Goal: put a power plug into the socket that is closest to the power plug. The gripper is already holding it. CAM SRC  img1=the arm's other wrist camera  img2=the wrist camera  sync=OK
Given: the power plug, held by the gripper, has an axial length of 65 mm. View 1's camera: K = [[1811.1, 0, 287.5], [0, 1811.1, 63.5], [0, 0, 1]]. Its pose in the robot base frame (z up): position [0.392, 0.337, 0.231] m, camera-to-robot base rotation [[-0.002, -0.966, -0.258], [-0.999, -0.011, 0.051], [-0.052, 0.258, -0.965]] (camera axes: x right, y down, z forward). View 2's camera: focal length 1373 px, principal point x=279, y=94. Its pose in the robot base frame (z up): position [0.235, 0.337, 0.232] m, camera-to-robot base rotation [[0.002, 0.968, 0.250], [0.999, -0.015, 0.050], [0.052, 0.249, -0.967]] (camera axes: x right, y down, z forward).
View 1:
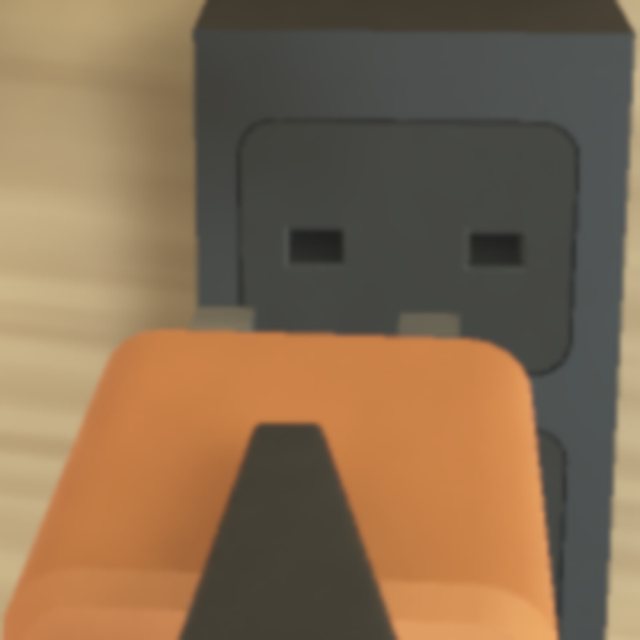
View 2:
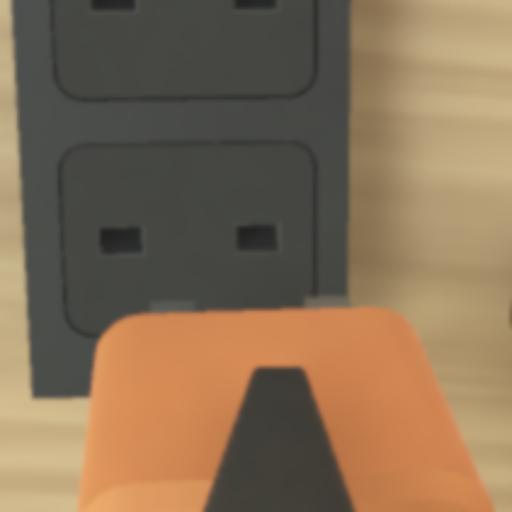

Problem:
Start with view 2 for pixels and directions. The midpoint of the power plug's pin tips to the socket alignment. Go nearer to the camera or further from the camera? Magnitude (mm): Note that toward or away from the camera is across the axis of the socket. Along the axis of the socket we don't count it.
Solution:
1 mm nearer

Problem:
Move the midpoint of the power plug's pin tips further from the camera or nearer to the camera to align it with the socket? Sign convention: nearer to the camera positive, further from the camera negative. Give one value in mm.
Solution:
+1

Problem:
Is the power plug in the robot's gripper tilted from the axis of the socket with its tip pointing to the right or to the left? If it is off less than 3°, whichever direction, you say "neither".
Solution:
neither

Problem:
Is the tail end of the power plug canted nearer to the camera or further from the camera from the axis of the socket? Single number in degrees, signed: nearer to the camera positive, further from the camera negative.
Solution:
+1

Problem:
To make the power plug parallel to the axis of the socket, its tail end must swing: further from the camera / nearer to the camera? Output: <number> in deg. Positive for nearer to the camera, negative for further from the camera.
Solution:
-1

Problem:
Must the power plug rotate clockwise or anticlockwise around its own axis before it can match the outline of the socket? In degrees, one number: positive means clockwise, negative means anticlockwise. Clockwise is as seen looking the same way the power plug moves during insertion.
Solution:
0

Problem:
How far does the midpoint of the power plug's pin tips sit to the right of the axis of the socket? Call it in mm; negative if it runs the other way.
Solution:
+9
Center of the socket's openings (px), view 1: x=406, y=249
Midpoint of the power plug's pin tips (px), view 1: x=326, y=325
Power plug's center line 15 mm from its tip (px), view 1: x=318, y=387
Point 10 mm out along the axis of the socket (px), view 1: x=407, y=279
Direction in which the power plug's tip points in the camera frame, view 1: [0.08, -0.28, 0.96]
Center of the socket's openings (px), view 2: x=189, y=240
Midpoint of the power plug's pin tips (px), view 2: x=249, y=310
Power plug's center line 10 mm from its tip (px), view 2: x=254, y=338
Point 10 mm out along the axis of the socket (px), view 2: x=188, y=263
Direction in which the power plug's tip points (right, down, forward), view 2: [-0.08, -0.23, 0.97]
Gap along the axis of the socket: 26 mm
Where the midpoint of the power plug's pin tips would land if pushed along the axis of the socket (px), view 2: x=244, y=245
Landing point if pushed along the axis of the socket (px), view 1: x=333, y=240
